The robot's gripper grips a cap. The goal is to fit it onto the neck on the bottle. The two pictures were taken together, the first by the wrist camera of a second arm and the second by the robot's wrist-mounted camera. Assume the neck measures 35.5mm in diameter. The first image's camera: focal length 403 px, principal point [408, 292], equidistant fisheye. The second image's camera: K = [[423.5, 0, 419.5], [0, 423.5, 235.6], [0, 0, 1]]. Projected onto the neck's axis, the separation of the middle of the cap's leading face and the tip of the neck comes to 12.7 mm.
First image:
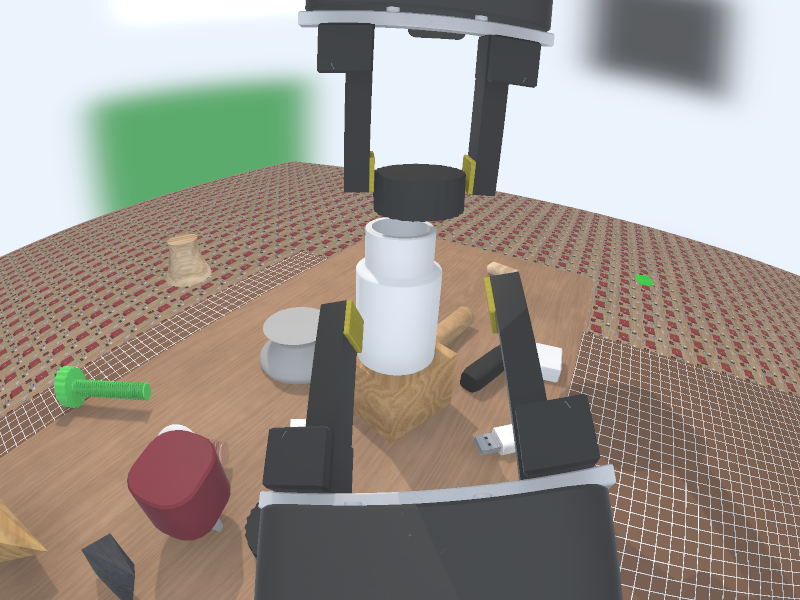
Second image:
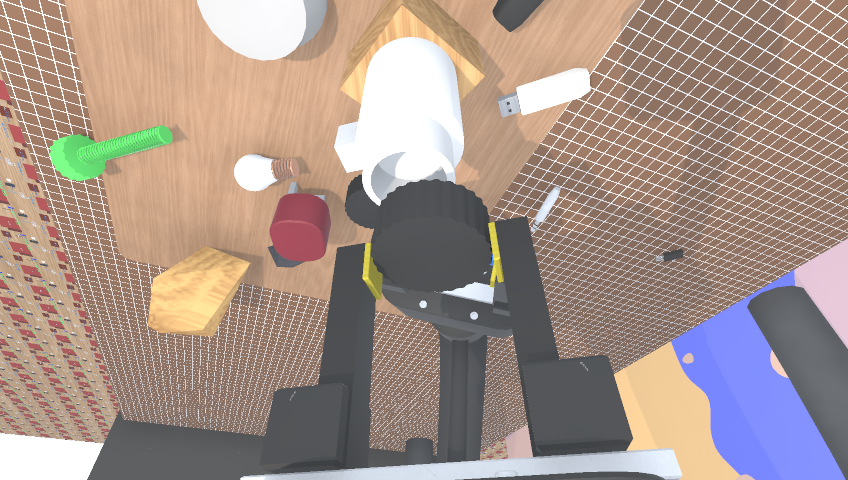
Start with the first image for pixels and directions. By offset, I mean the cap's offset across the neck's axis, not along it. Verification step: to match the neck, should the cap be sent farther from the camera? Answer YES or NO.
YES
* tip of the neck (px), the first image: [401, 226]
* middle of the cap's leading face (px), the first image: [418, 208]
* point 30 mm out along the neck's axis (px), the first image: [403, 167]
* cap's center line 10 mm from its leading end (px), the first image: [419, 187]
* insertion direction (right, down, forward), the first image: [-0.05, 0.88, 0.47]
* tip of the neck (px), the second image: [408, 182]
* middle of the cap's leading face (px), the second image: [432, 221]
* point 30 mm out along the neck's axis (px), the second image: [407, 242]
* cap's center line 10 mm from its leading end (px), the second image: [431, 242]
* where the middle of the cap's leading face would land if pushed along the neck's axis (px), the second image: [431, 198]
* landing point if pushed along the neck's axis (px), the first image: [417, 233]

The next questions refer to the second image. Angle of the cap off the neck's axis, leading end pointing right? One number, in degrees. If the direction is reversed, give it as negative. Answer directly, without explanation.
2

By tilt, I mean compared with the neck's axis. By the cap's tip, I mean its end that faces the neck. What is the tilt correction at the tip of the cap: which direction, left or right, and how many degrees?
Left, 2°
